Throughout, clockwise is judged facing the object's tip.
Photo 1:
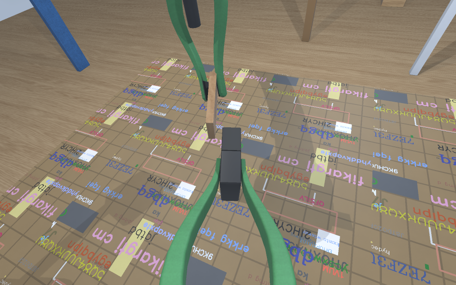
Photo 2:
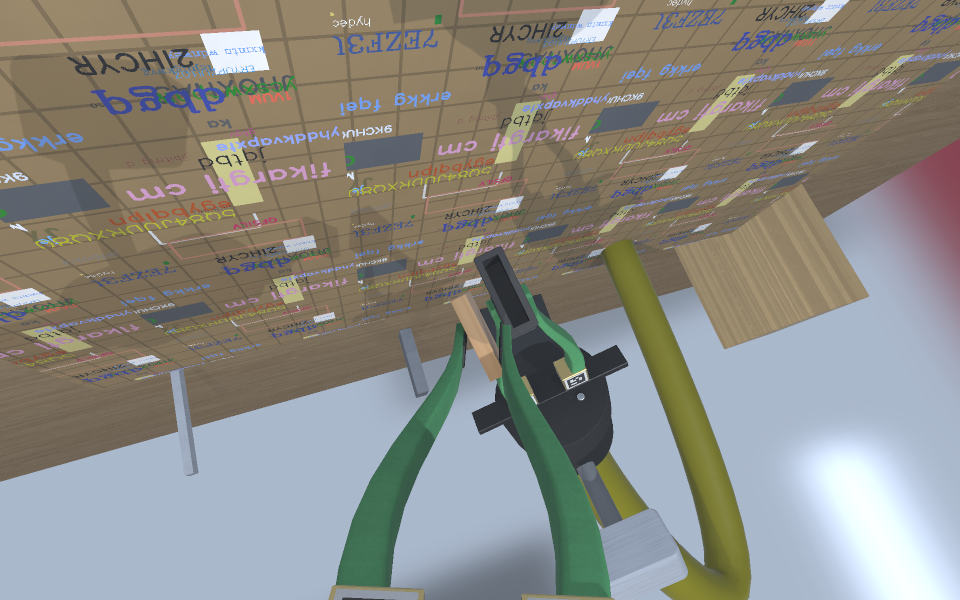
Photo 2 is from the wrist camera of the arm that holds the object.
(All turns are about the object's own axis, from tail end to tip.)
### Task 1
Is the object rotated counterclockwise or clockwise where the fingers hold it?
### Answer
Clockwise
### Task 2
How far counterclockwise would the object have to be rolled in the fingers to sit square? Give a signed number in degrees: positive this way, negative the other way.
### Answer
28.7
